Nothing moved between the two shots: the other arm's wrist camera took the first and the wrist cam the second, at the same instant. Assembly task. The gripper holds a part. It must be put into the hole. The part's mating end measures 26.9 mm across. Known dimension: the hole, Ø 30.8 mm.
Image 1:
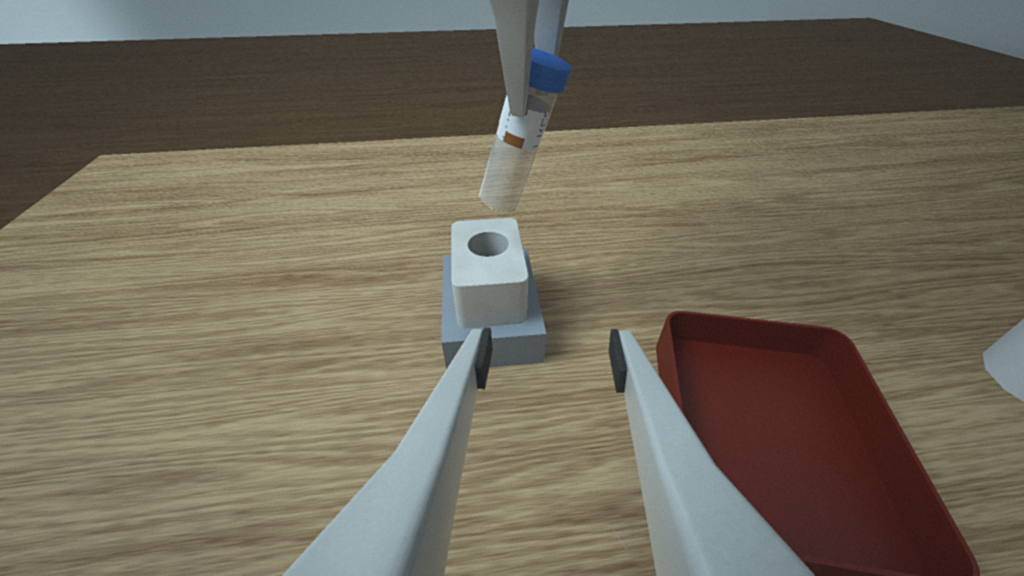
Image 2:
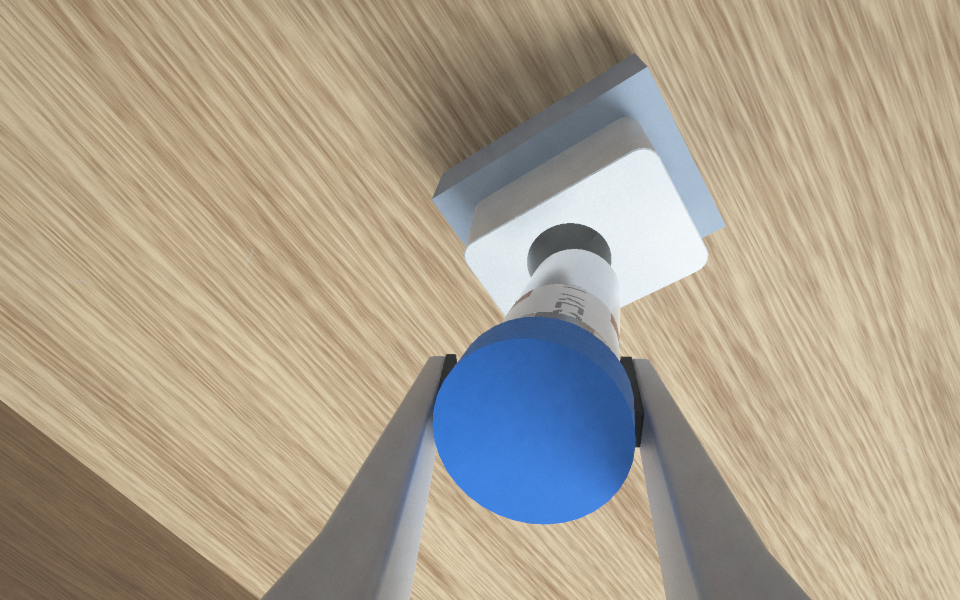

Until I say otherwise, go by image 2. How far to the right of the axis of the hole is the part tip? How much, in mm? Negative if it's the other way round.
0.9

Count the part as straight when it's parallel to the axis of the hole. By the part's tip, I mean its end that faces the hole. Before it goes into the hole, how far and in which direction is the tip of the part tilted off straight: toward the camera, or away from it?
16° away from the camera

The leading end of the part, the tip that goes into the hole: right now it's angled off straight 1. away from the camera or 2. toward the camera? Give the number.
1

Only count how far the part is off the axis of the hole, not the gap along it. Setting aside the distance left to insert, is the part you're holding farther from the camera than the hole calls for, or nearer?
Nearer

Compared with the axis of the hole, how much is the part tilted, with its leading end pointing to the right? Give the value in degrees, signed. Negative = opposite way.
6

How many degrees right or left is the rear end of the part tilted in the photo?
6° left.

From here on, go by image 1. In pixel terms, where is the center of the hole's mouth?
(488, 243)

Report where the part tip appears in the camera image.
(498, 201)

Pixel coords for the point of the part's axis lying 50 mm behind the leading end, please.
(520, 130)

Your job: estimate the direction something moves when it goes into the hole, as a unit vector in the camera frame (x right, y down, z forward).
[0.00, 0.73, 0.68]

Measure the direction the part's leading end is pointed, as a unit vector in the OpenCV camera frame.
[-0.29, 0.71, 0.64]

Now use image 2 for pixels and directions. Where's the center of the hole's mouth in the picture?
(568, 261)

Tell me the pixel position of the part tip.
(574, 292)

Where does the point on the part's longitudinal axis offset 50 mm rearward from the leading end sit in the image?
(557, 348)

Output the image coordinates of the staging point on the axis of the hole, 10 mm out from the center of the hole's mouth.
(570, 274)

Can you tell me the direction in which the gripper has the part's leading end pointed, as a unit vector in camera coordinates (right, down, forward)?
[0.22, -0.26, 0.94]

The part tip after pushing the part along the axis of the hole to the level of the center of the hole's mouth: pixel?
(569, 238)

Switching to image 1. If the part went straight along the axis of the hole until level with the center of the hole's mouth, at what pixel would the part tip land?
(499, 246)
